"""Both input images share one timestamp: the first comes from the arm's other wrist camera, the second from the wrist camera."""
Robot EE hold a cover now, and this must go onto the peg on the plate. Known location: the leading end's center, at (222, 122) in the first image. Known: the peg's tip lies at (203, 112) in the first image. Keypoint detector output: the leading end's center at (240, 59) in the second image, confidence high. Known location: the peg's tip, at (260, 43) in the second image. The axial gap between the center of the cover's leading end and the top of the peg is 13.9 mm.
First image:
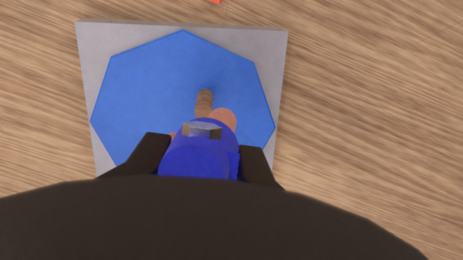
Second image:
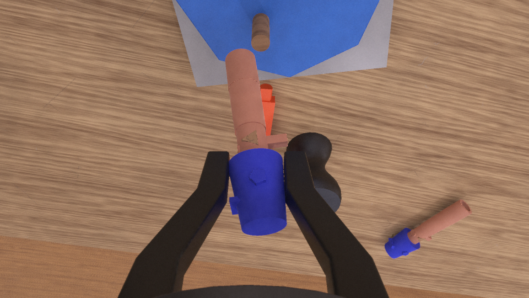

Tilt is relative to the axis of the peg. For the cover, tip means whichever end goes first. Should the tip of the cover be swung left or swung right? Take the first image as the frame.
It should be swung left.

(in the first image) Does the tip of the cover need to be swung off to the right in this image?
No.

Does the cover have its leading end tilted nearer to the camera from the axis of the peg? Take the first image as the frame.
No

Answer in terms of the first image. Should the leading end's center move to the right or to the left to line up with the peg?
Left

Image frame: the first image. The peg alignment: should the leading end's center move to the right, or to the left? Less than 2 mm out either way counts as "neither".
Left

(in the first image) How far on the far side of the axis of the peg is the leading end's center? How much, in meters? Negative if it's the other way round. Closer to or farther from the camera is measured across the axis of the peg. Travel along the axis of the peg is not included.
-0.0008
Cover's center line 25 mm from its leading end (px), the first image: (216, 131)
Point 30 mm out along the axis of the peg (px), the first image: (200, 136)
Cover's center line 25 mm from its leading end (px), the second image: (245, 97)
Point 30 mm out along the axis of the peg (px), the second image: (260, 74)
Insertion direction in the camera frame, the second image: [0.00, -0.68, 0.73]
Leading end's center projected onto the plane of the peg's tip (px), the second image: (241, 46)
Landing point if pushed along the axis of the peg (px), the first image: (221, 111)

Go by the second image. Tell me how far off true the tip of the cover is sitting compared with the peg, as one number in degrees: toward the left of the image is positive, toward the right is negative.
9°
